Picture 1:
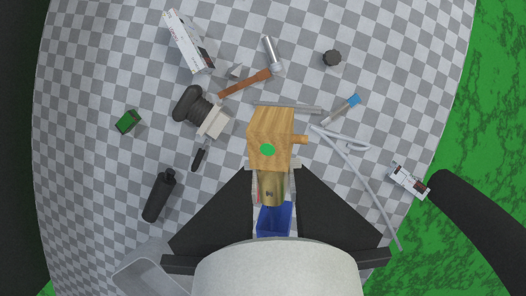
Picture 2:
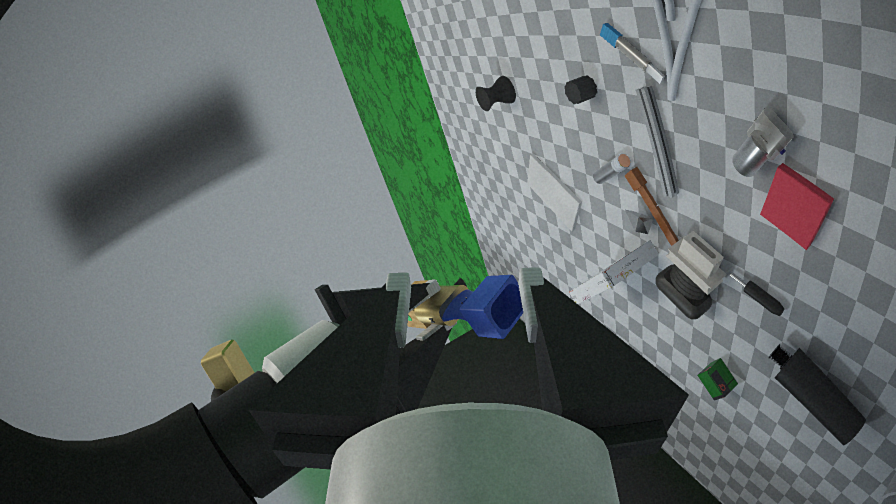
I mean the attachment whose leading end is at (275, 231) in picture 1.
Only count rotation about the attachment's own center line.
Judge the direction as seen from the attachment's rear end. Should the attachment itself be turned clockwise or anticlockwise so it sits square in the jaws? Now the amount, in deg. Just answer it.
Anticlockwise, 11°
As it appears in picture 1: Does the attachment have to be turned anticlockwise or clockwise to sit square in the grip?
Anticlockwise
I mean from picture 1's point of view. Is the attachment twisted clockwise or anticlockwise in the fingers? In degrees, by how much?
Clockwise, 11°
